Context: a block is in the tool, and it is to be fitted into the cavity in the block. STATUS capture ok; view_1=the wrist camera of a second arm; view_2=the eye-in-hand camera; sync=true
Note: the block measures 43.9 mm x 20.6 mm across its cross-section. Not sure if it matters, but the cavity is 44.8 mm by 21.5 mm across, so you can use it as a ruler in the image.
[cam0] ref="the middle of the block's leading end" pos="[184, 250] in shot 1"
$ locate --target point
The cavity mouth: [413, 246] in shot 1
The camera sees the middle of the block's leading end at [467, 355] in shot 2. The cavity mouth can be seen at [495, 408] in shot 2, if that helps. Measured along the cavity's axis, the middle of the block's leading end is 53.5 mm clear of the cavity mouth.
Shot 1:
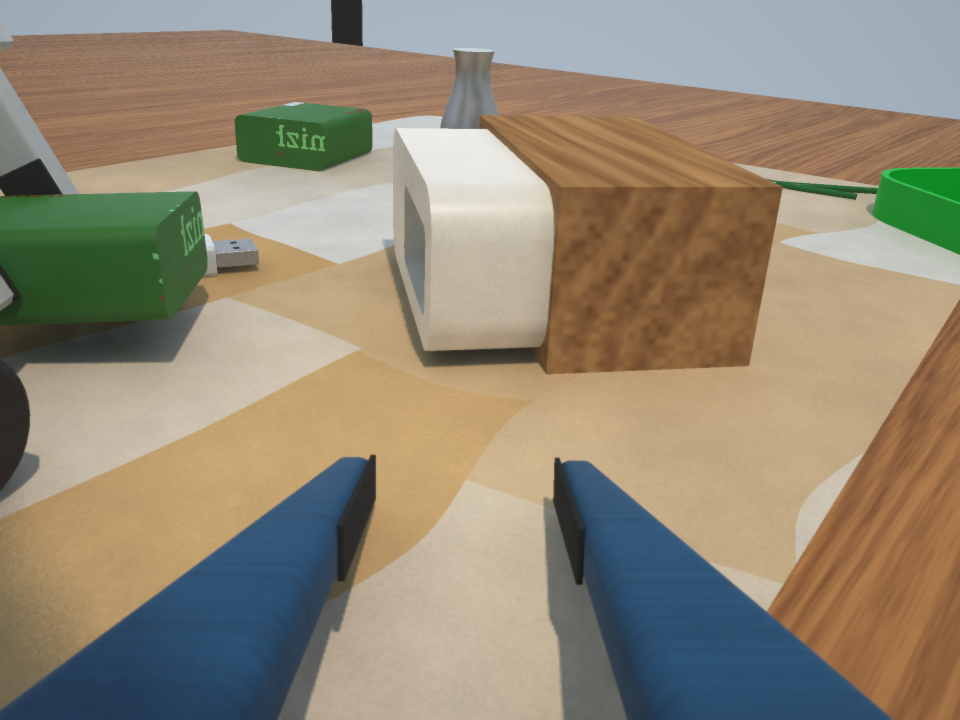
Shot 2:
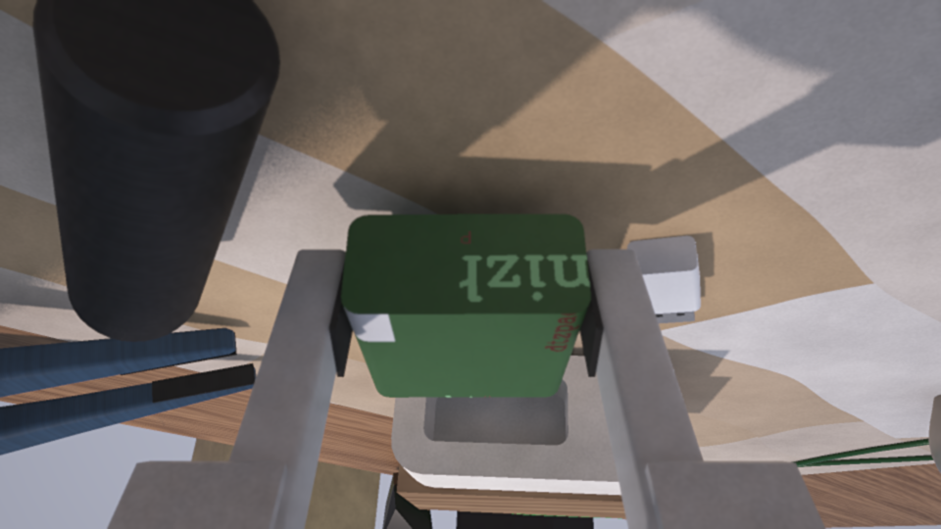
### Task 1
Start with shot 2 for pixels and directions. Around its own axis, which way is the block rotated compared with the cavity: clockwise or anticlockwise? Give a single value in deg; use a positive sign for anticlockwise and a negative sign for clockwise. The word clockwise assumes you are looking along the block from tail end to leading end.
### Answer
3.1
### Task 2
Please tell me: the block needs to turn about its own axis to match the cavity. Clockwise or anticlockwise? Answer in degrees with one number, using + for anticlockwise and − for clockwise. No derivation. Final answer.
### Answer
-3.1
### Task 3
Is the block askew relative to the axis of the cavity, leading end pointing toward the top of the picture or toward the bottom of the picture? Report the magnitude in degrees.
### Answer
down, 2.3°
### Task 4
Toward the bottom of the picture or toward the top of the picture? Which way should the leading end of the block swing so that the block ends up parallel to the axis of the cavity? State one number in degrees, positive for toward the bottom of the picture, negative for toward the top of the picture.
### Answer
-2.3
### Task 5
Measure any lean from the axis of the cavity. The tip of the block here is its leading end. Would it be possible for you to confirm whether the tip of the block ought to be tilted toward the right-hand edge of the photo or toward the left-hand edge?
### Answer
It ought to be tilted toward the right-hand edge.
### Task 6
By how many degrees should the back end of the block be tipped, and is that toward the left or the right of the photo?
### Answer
5.0°, toward the left.
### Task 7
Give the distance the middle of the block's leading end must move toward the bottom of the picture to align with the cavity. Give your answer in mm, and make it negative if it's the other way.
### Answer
-0.7
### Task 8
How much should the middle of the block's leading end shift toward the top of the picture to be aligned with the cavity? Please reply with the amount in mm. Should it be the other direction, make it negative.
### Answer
0.7
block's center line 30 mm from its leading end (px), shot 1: [50, 254]
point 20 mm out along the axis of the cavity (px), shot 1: [331, 247]
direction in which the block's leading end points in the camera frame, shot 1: [1.00, -0.04, 0.09]
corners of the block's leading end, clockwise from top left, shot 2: [379, 317], [555, 316], [560, 397], [374, 397]
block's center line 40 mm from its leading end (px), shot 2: [466, 279]
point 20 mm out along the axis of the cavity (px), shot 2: [492, 390]
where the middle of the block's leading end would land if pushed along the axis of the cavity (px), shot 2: [483, 410]
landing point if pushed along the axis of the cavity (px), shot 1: [415, 247]
